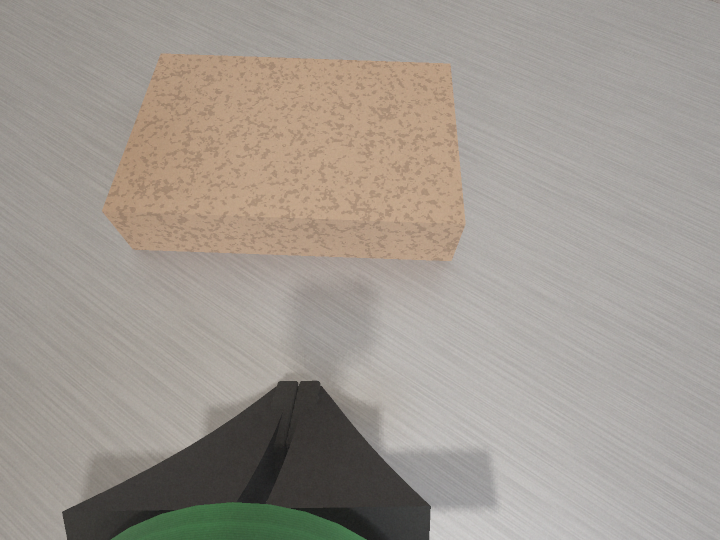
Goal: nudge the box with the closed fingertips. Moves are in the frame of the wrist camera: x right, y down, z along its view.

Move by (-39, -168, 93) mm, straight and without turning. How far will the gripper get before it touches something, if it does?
About 57 mm

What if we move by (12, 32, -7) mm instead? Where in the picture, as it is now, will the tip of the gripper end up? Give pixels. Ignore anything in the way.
(338, 517)

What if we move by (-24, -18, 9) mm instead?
(230, 337)
